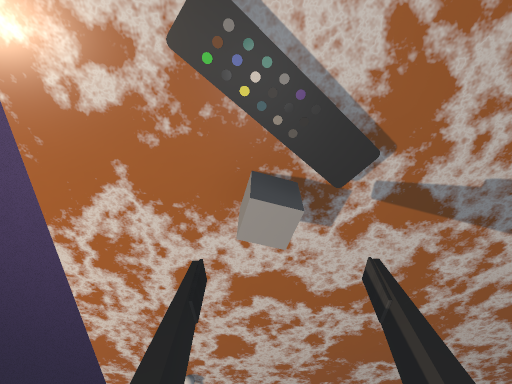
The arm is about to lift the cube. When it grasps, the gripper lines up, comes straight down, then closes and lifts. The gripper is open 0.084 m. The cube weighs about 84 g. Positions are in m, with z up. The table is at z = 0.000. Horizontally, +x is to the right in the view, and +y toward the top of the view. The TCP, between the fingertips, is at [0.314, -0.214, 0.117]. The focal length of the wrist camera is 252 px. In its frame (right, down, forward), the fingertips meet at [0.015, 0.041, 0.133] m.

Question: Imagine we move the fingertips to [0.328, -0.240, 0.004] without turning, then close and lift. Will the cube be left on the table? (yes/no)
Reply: yes

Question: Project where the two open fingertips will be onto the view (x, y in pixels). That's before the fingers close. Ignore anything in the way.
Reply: [244, 194] and [331, 192]

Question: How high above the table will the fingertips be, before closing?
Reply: 0.004 m

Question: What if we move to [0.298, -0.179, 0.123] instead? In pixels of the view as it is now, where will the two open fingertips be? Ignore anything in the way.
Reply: [159, 227] and [351, 224]

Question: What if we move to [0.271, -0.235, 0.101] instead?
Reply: [146, 270] and [279, 269]
